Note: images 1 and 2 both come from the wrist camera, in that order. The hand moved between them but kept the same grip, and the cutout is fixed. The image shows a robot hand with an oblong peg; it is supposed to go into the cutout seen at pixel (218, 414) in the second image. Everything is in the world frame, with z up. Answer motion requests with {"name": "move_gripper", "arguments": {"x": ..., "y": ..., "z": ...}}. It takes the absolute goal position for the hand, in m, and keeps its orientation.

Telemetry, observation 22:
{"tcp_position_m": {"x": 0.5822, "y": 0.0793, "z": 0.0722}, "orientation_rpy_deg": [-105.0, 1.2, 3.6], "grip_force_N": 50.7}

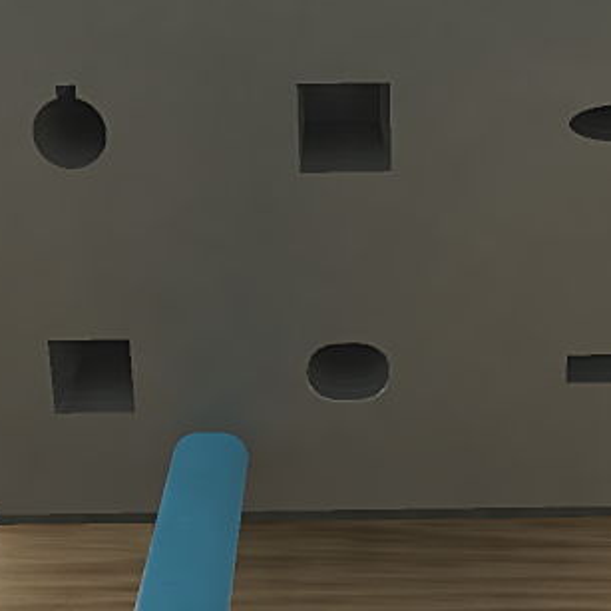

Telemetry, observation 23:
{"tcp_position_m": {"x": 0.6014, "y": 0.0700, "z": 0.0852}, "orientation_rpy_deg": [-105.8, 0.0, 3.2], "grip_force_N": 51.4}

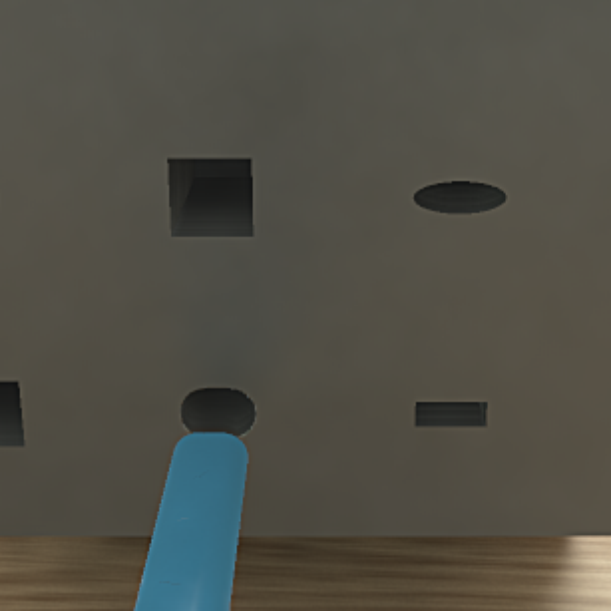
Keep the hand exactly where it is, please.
{"name": "move_gripper", "arguments": {"x": 0.6014, "y": 0.0700, "z": 0.0852}}
